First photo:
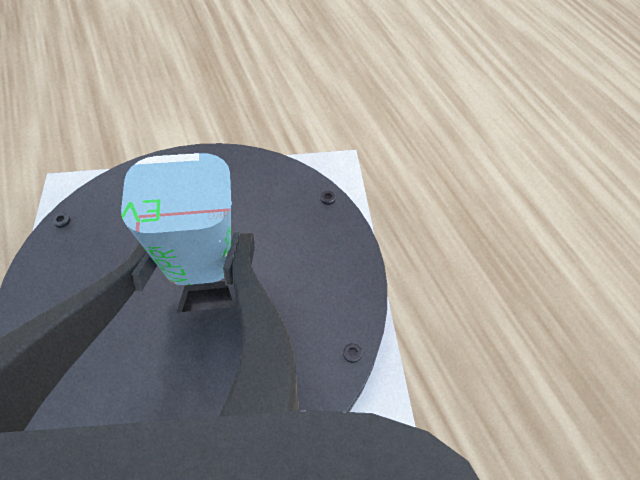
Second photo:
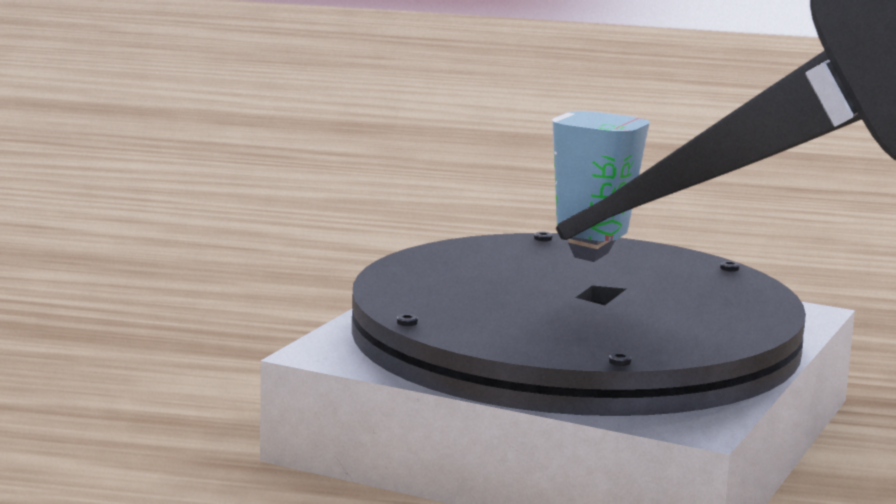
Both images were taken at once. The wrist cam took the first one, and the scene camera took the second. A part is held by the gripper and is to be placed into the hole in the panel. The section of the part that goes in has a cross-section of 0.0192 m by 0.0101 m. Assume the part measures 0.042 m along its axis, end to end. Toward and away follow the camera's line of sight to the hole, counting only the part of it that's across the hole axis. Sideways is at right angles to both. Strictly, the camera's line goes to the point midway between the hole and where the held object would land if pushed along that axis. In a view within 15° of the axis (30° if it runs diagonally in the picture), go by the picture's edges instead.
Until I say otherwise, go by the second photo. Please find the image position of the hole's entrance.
(599, 294)

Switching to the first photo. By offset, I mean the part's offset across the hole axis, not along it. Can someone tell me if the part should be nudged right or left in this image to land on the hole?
It should be nudged left.

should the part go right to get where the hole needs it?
no

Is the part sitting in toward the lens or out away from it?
out

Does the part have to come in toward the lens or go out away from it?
in

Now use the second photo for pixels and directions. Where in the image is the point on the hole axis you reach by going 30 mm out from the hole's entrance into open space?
(605, 199)

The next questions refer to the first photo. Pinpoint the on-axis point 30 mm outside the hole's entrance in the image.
(186, 250)

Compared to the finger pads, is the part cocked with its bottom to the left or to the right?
left

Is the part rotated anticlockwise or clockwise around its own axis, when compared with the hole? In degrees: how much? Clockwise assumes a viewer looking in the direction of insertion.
anticlockwise, 1°

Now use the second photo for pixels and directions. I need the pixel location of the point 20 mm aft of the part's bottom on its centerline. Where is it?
(595, 192)

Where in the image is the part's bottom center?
(590, 255)

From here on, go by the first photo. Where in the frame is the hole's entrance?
(205, 295)

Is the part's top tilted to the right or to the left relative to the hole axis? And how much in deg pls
right, 2°

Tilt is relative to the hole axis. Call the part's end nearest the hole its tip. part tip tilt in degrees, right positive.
-2

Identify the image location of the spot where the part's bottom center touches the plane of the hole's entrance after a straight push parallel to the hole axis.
(208, 285)

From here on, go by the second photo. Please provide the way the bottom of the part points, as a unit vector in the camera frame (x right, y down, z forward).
[-0.06, 0.97, 0.25]

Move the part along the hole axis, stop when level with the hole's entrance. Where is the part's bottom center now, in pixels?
(588, 291)

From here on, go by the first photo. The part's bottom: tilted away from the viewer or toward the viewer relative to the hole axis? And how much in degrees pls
away, 1°

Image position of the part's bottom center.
(201, 269)
